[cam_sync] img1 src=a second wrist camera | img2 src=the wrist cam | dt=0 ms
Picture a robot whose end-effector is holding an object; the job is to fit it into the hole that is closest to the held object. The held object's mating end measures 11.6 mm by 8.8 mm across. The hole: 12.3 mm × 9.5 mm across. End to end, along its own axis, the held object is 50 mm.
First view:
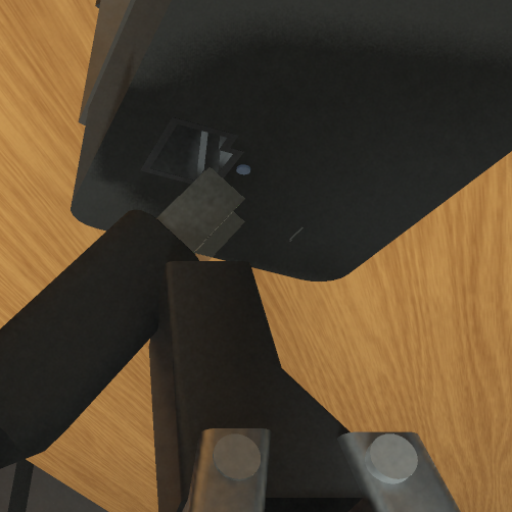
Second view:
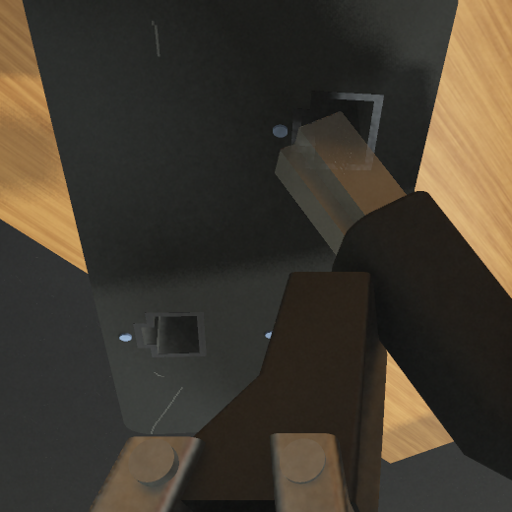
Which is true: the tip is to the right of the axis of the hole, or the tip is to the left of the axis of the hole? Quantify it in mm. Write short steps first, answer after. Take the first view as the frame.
Tip at (208, 204), hole at (187, 153)
Gap along the axis ≈ 5.6 mm
Pushed straight in, it lands at (212, 171)
Its miss has a component of 26.7 px right
Scale that way ≈ 6.96 px/mm
Offset = 26.7 / 6.96 = 3.8 mm
Final answer: 3.8 mm right
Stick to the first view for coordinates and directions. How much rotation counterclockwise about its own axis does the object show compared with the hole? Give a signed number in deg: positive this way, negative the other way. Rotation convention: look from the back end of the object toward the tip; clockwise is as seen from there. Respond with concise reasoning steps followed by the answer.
Across its tip, its midline runs from (186, 183) to (231, 224)
Matched to the hole, that would run from (185, 185) to (232, 223)
So it's rolled about 4° clockwise
Final answer: -4
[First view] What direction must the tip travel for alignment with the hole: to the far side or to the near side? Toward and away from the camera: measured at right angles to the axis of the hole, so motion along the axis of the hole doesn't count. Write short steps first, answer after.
The first view: tip at (208, 204), hole at (187, 153)
The second view: tip at (311, 145), hole at (343, 132)
Let g be the gap along the axis, d the offset away from the first view's camera, and s the offset to the right in the first view
s ≈ 3.8 mm
In the first view it looks 6.9 mm out along the axis: 0.83 g + 0.56 d - 0.01 s = 6.9
In the second view it looks 1.4 mm out along the axis: 0.7 g - 0.71 d + 0.09 s = 1.4
Solving: g = 5.6 mm, d = 4.1 mm
Final answer: Near side
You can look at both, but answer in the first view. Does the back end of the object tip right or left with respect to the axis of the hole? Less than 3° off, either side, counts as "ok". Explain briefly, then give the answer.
Tip at (208, 204)
30 mm back along its center line: (86, 326)
If it were straight, that would be at (187, 402)
The difference has a component of 106.3 px left
At about 7.87 px/mm, that's 106.3 / 7.87 = 13.5 mm
Its back end leans asin(13.5 / 30) = 27° that way, so its tip points right
Final answer: Left
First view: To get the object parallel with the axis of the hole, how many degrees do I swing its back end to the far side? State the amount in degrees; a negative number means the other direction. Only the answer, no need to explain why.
21
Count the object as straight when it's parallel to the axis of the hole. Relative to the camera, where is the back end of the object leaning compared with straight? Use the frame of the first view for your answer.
Toward the camera
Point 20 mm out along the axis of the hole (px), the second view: (354, 243)
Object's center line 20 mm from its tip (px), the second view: (399, 261)
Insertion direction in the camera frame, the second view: [-0.16, -0.81, 0.56]
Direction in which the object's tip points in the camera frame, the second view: [-0.60, -0.78, 0.19]
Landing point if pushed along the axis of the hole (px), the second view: (309, 116)
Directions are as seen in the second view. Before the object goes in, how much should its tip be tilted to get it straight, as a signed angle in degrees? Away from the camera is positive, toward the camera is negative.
+16°
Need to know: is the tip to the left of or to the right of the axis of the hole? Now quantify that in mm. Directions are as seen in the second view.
4.4 mm left
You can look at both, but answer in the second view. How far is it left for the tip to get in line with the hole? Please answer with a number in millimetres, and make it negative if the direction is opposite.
-4.4
